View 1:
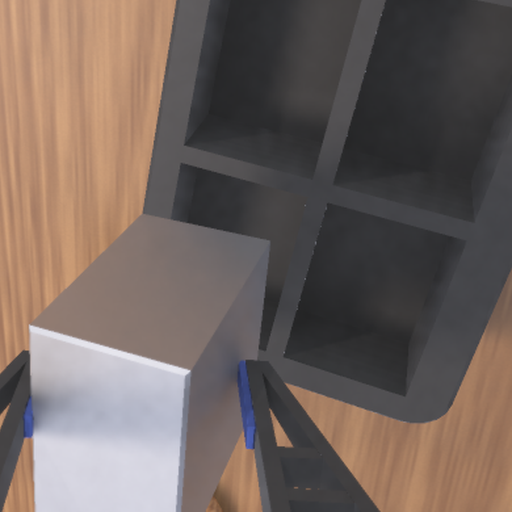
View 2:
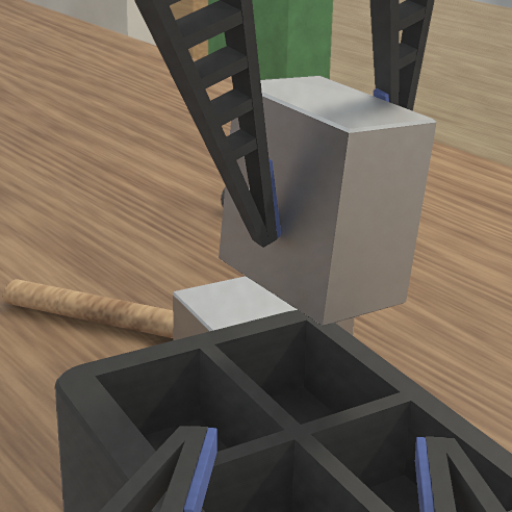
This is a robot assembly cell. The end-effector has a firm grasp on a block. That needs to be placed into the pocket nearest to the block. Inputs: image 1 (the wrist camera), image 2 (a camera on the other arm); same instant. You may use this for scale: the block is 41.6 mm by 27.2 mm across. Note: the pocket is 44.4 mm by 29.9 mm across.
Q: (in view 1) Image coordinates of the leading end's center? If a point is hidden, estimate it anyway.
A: [199, 313]
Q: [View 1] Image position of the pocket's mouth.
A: [224, 260]
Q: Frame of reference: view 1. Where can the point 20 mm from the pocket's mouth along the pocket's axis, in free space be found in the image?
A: [203, 304]
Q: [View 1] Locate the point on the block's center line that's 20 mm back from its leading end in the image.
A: [164, 364]
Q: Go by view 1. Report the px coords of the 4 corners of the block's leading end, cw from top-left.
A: [146, 215], [267, 241], [249, 406], [140, 374]
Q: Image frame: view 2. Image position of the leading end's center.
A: [309, 281]
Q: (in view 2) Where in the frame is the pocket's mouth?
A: [303, 367]
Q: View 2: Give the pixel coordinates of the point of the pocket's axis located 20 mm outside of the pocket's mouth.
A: [306, 299]
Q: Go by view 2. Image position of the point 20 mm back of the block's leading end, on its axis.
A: [319, 207]
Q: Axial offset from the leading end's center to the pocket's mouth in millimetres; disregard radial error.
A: 25.7 mm
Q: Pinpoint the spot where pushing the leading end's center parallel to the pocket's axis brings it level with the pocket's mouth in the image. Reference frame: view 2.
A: [306, 370]
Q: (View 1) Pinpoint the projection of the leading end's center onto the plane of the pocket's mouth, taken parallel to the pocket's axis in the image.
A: [226, 255]
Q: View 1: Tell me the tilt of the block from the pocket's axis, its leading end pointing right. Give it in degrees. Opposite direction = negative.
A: 5
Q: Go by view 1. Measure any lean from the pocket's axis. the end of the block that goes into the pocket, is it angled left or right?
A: right
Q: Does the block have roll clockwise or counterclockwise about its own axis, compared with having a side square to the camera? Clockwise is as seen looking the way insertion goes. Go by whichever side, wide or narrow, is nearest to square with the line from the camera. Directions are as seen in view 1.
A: Counterclockwise
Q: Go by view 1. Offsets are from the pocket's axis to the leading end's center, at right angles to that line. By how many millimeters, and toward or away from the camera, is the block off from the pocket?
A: 1.5 mm toward the camera.
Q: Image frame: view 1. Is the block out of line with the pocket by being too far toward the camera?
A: Yes
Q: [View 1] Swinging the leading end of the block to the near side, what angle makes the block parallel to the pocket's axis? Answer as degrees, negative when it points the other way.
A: 1
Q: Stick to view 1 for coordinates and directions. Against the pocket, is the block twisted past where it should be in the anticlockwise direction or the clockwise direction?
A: anticlockwise
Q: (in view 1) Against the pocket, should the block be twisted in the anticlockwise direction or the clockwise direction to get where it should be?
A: clockwise
